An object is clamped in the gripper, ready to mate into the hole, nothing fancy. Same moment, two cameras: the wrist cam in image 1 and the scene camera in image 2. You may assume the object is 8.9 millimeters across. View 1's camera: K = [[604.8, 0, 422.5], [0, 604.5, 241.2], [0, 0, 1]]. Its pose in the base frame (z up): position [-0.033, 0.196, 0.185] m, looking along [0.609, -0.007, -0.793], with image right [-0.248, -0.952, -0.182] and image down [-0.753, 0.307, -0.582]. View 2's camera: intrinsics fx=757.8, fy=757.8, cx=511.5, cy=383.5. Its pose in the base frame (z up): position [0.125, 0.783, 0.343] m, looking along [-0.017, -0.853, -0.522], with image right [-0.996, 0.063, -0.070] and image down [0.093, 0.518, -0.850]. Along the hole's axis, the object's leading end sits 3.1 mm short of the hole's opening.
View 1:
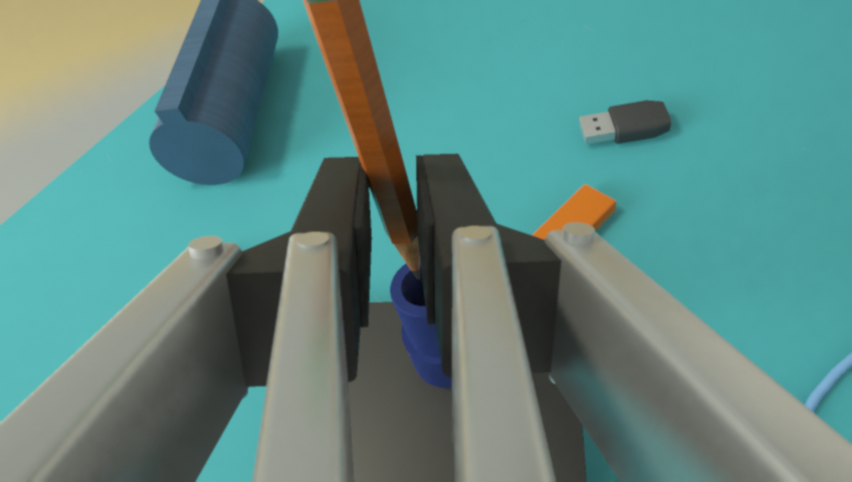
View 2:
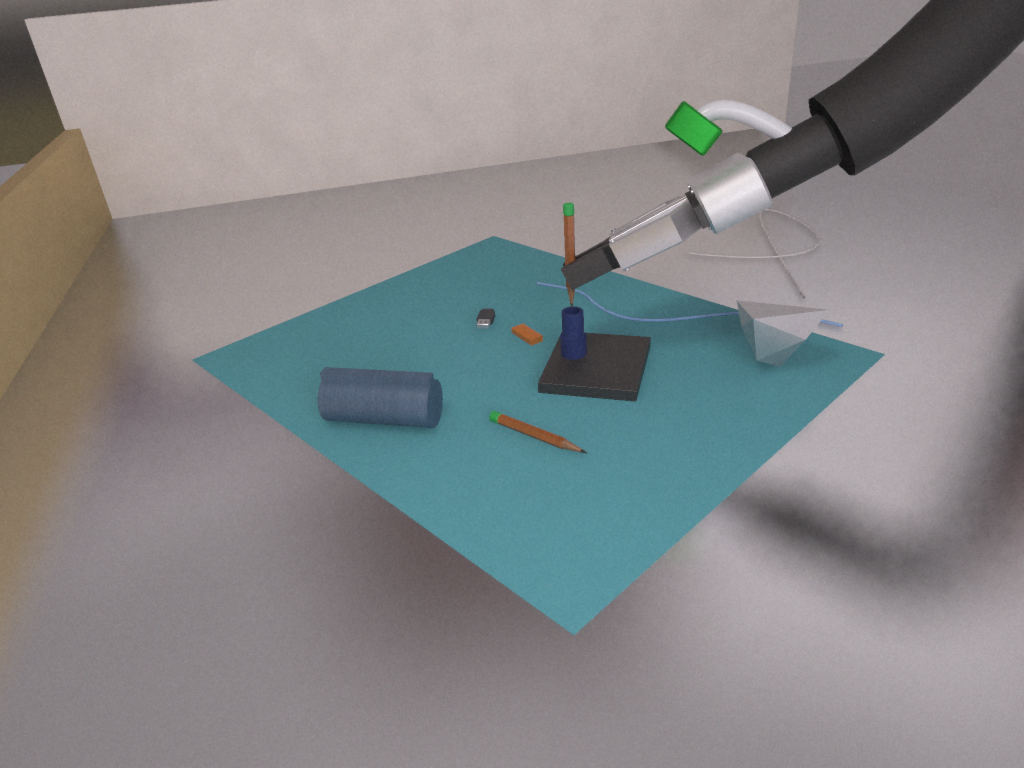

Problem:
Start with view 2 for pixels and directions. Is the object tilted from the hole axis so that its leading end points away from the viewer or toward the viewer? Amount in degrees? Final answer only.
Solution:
1.1 deg toward

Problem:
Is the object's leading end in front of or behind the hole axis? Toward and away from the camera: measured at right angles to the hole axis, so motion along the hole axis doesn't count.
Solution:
in front

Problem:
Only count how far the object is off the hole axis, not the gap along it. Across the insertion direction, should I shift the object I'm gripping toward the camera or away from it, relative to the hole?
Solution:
I should shift it away from the camera.

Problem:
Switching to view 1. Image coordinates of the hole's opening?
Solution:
(424, 285)

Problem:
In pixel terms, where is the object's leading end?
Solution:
(418, 277)

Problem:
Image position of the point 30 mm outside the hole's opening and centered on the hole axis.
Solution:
(400, 215)

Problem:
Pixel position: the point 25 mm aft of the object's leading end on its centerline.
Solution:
(399, 218)

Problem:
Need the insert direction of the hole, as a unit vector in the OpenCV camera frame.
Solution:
[0.18, 0.58, 0.79]

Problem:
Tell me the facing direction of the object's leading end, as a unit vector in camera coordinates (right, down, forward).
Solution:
[0.16, 0.59, 0.79]

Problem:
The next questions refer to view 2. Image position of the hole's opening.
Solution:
(572, 310)

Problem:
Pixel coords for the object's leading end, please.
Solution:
(571, 308)

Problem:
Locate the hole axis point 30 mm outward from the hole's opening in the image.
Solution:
(571, 278)

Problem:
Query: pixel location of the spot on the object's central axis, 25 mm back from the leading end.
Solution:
(570, 281)

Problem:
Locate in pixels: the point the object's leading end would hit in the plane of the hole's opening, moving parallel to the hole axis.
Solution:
(571, 311)

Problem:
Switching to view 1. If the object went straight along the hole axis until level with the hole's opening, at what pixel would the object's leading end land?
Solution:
(420, 284)

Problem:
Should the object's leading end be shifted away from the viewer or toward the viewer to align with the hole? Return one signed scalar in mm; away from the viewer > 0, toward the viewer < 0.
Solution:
-1
